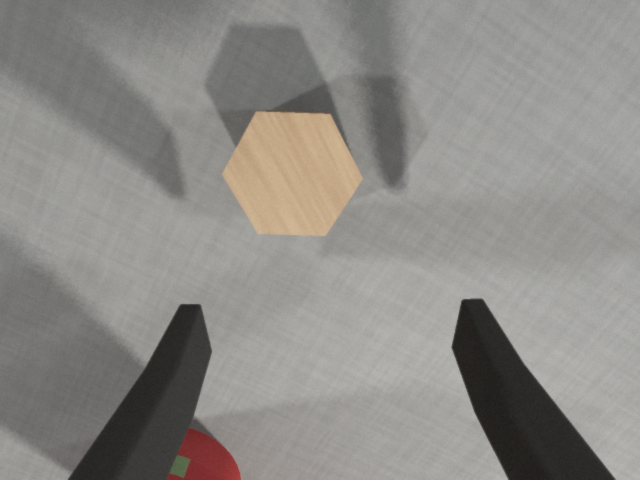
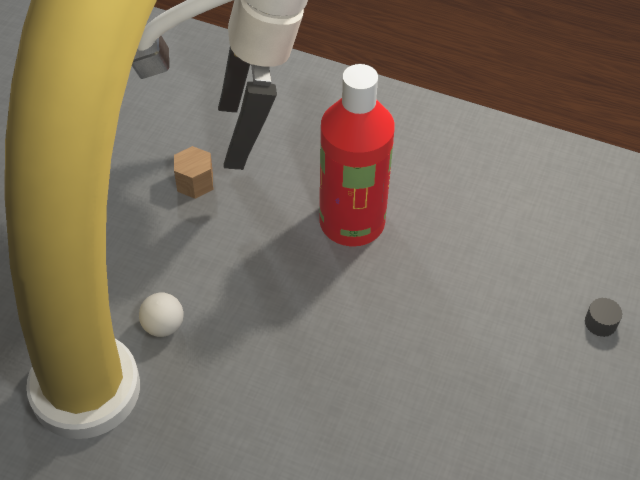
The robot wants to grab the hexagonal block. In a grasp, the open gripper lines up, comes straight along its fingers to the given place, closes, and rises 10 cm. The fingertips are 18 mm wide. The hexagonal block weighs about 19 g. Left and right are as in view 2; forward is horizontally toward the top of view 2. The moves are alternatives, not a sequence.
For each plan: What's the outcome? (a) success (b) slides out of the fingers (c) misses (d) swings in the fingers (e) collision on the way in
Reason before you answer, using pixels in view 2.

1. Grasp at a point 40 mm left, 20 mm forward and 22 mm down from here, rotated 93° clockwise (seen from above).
Open fingertips: [156, 139] and [226, 135]
Their height above the table: 26 mm
Way in: clear.
Between the pads: nothing. They close 4 mm to the side of it.
Answer: c

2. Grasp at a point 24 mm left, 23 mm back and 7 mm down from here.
Open fingertips: [201, 133] and [205, 187]
Their height above the table: 42 mm
Way in: clear.
Between the pads: nothing. They close 9 mm short of it.
Answer: c
